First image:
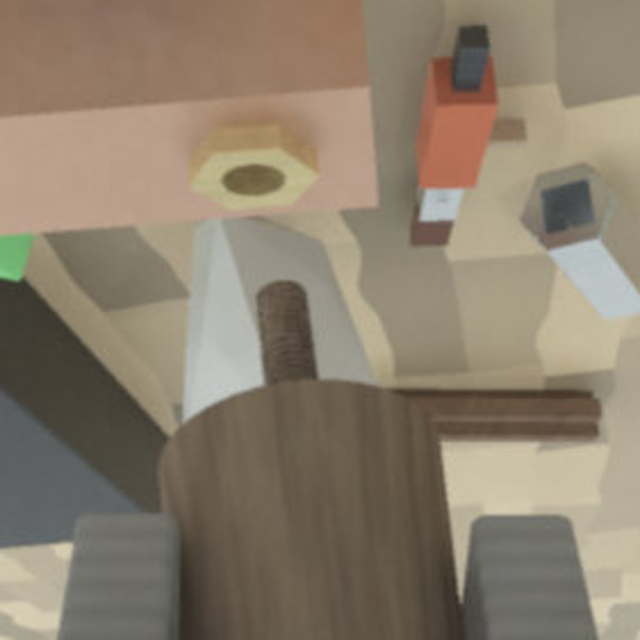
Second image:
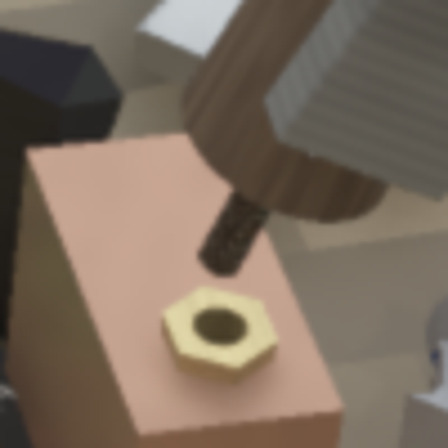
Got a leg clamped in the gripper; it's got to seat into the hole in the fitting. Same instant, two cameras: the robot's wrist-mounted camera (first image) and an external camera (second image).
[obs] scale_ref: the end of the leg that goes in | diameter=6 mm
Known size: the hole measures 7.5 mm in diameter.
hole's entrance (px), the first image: (253, 180)
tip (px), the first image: (281, 295)
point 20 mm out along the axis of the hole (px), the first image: (257, 340)
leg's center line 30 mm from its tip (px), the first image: (308, 532)
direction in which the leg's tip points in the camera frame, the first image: [-0.09, -0.70, 0.70]
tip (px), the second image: (217, 262)
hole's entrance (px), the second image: (220, 326)
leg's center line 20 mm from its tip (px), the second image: (277, 153)
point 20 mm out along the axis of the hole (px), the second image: (235, 210)
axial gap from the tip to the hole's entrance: 13.7 mm
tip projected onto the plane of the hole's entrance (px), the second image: (207, 341)
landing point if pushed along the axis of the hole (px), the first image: (277, 189)
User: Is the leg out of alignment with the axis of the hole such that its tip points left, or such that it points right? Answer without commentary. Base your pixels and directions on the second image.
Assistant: left
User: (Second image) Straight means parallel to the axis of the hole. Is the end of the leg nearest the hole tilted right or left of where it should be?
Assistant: left
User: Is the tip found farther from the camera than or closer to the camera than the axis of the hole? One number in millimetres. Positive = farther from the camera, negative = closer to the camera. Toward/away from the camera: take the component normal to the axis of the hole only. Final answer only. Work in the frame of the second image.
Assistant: -3.3
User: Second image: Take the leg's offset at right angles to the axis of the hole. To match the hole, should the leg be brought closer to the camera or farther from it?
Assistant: Farther
